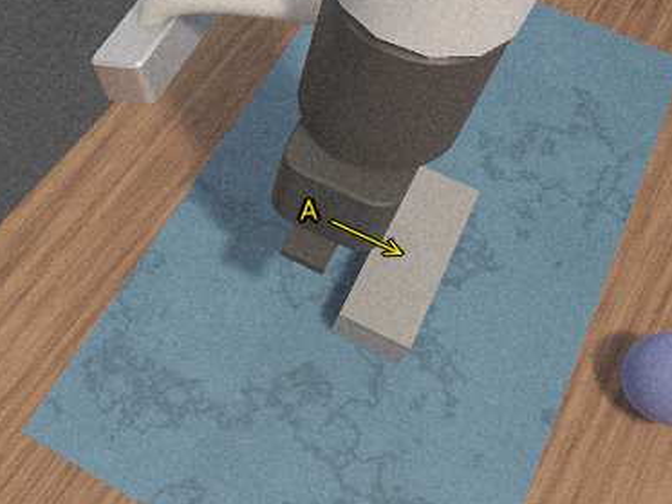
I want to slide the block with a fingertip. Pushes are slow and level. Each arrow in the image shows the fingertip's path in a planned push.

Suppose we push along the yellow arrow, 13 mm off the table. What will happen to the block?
It slides along with almost no turn.
